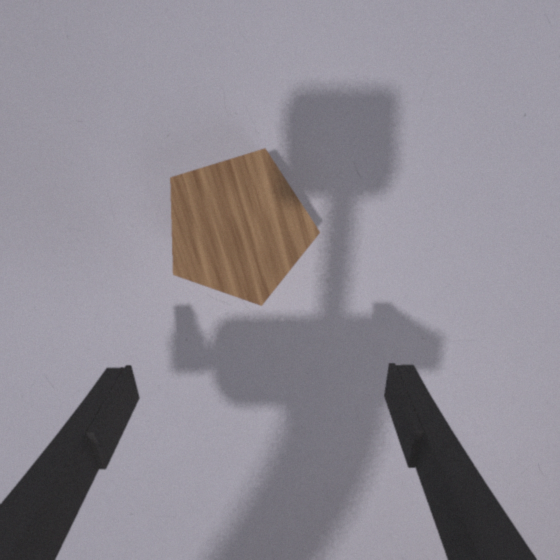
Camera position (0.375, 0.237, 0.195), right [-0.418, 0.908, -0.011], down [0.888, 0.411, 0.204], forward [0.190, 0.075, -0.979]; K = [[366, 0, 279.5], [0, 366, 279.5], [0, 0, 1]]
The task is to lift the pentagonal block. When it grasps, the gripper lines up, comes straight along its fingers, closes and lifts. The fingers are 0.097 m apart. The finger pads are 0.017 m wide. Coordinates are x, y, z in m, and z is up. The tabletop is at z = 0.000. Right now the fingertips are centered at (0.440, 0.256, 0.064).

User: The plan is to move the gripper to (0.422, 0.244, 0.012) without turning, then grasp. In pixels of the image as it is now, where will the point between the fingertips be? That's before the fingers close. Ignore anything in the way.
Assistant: (257, 295)

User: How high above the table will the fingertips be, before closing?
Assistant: 0.012 m

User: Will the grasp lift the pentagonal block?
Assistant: No
